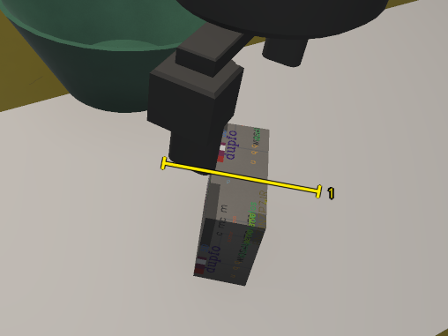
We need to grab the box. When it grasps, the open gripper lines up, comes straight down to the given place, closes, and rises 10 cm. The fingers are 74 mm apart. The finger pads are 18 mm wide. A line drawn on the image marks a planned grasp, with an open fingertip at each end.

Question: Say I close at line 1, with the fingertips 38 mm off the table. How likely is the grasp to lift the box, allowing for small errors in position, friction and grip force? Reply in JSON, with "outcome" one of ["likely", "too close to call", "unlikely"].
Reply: {"outcome": "likely"}
